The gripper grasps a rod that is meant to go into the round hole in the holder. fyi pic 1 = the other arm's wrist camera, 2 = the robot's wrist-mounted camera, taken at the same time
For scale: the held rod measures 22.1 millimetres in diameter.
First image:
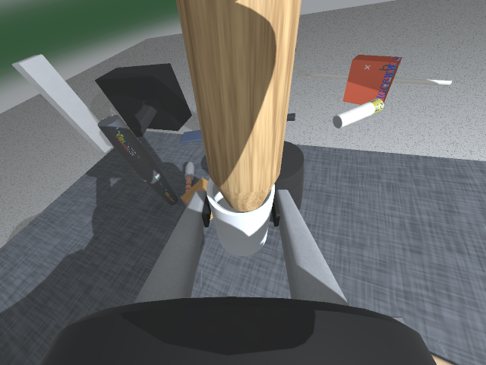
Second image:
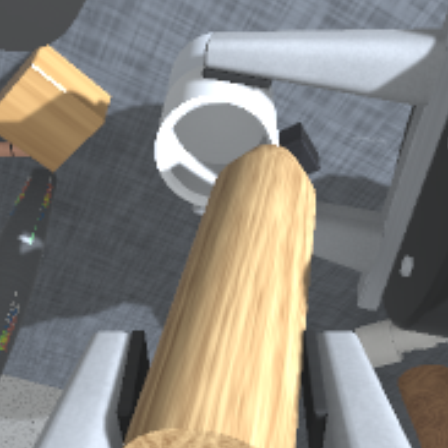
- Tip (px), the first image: (245, 197)
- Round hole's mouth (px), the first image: (240, 186)
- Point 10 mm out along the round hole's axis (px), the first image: (239, 170)
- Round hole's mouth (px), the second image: (217, 155)
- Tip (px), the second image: (269, 171)
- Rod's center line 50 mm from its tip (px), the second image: (238, 318)
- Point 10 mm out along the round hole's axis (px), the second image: (216, 176)
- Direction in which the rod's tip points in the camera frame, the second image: [0.15, -0.64, 0.75]
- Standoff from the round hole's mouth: 0.85 cm
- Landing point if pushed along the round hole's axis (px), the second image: (268, 153)
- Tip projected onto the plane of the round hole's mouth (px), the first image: (245, 209)

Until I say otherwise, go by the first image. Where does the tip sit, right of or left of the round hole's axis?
Right

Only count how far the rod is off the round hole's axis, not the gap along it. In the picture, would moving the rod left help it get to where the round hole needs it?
Yes

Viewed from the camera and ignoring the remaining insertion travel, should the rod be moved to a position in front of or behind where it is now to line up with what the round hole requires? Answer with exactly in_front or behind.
behind

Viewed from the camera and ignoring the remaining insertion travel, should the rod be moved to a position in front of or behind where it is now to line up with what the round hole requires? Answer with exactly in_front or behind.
behind

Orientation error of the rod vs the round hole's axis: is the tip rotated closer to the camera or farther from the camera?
Closer

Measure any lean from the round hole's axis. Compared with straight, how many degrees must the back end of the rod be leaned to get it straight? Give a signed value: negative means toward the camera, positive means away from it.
-8.4°
